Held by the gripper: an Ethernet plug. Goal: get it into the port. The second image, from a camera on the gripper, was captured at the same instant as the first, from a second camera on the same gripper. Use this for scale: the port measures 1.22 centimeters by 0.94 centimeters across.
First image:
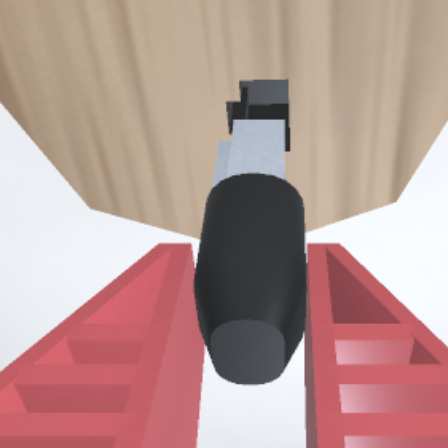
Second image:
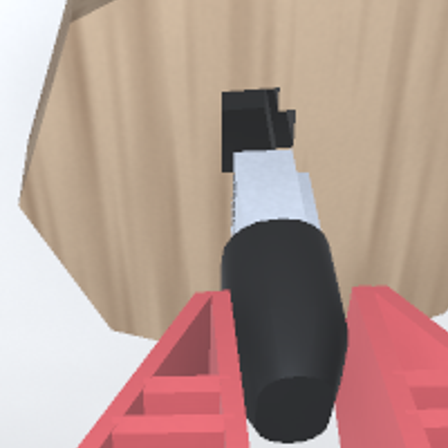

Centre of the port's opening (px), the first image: (265, 117)
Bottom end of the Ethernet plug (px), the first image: (260, 156)
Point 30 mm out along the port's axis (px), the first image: (259, 250)
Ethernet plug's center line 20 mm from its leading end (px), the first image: (254, 254)
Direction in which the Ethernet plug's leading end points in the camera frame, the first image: [0.00, -0.70, 0.72]
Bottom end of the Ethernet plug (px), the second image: (260, 190)
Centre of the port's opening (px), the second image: (249, 131)
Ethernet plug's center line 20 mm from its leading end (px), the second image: (277, 305)
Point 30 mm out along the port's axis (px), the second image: (272, 292)
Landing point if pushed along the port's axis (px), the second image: (252, 136)
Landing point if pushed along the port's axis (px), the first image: (262, 113)
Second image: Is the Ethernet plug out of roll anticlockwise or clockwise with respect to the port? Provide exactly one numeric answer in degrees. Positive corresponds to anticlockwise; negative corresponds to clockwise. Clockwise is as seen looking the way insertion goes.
-1.6
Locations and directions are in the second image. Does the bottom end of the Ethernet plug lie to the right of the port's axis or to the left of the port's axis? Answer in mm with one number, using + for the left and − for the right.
-0.3
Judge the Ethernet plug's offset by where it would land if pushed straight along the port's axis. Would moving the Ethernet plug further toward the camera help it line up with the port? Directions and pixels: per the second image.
Yes
